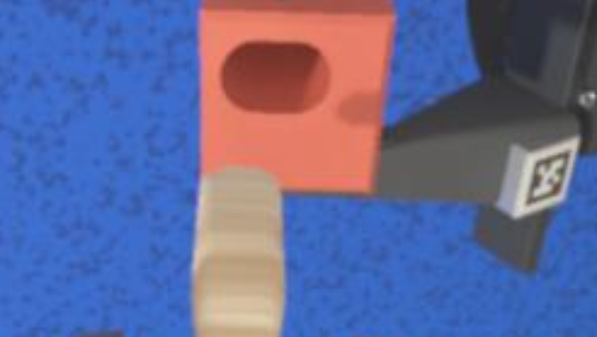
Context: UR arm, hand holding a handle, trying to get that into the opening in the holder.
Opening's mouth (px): (275, 78)
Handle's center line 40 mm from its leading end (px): (237, 314)
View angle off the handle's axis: 27°
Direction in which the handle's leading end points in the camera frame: [0.01, -0.65, 0.76]
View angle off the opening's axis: 23°
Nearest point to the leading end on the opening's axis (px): (277, 138)
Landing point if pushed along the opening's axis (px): (242, 115)

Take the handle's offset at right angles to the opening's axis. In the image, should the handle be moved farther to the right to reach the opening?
Yes

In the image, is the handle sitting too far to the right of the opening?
No

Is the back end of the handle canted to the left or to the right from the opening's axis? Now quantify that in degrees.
0°

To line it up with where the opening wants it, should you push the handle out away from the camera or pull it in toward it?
Pull in

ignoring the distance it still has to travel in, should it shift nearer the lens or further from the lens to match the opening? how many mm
nearer the lens, 7.1 mm

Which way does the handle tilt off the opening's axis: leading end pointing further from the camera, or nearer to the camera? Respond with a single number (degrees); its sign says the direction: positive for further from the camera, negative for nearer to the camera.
+1
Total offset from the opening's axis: 0.0094 m
